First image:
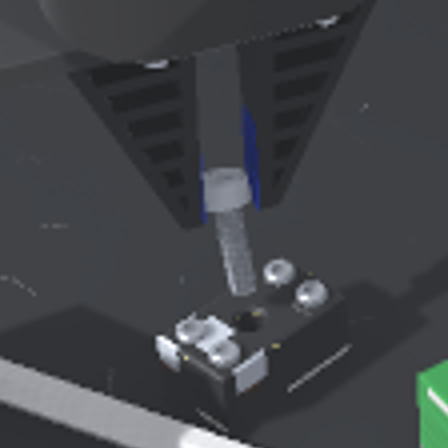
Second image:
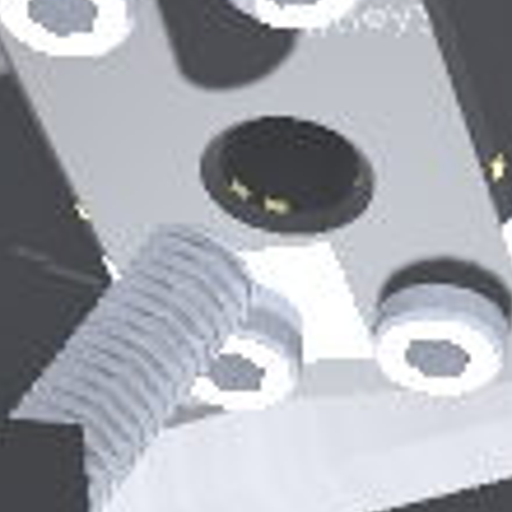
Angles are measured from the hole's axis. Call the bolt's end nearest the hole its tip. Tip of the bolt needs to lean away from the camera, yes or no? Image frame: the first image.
Yes
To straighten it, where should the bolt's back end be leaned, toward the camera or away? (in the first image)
It should be leaned toward the camera.
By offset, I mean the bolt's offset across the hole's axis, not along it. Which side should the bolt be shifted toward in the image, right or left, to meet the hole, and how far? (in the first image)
Right, 1 mm
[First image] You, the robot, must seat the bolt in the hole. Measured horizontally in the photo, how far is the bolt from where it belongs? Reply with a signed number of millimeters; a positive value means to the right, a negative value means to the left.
-1 mm
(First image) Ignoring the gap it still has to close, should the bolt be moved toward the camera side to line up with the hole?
Yes
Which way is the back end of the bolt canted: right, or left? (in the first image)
It's canted left.
